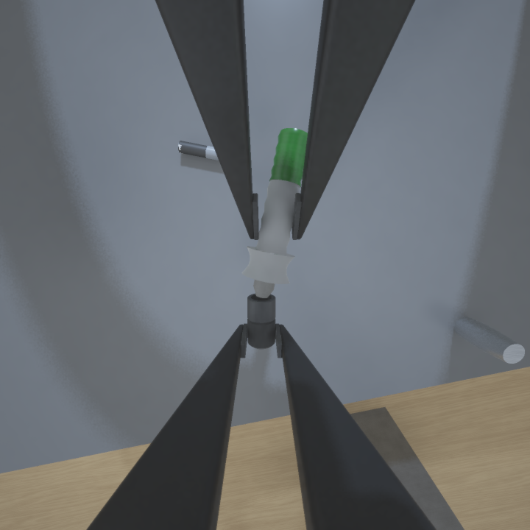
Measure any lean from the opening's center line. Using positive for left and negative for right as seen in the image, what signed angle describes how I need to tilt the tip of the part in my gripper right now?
-11°
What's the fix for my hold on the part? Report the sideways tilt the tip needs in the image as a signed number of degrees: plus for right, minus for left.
11°
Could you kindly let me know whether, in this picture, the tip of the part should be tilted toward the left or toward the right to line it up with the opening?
The tip should be tilted toward the right.
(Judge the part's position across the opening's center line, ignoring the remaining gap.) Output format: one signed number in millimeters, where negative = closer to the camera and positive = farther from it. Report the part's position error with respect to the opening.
-3
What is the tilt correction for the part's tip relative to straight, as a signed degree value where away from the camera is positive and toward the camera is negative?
+4°
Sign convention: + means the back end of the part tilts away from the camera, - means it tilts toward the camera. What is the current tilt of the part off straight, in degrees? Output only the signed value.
+4
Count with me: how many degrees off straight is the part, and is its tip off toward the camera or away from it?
4 degrees, toward the camera.
